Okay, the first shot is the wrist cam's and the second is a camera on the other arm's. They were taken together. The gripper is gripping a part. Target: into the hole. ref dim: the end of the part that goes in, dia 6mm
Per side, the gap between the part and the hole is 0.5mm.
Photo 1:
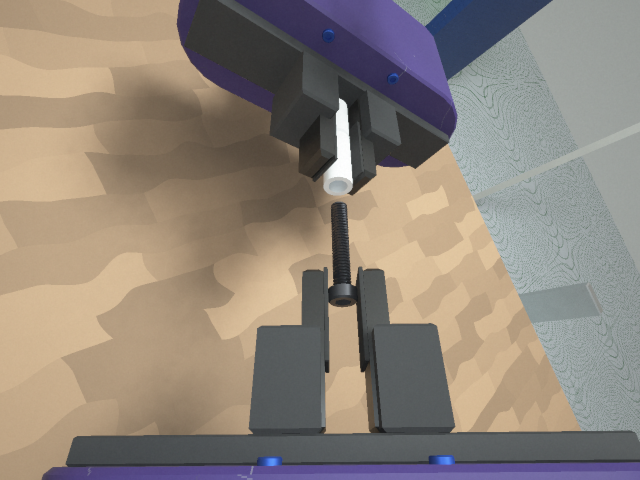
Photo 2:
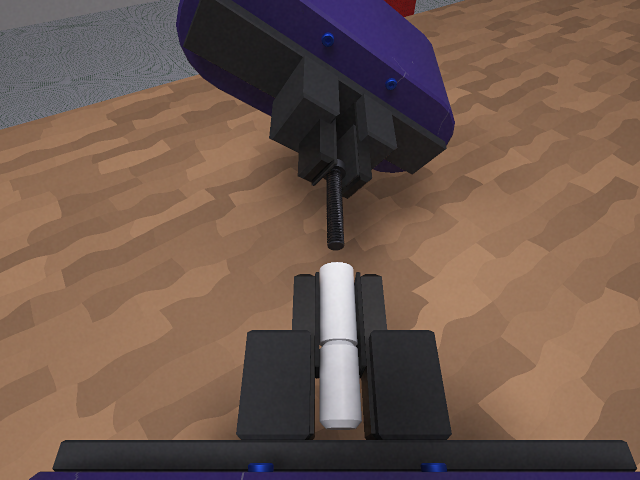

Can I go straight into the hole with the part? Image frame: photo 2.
Yes. It's lined up and straight, so push it straight in.
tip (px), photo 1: (338, 205)
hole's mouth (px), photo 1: (338, 186)
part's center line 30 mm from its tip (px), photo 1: (342, 281)
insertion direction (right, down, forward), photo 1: [-0.01, -0.85, 0.52]
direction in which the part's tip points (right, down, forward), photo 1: [-0.01, -0.85, 0.52]
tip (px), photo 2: (335, 246)
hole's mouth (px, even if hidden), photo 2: (336, 270)
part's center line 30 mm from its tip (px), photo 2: (333, 179)
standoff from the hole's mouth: 9.1 mm
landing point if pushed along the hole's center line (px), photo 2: (336, 270)
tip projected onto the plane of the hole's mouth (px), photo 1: (338, 186)

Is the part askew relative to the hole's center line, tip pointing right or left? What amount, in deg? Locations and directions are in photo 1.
0°
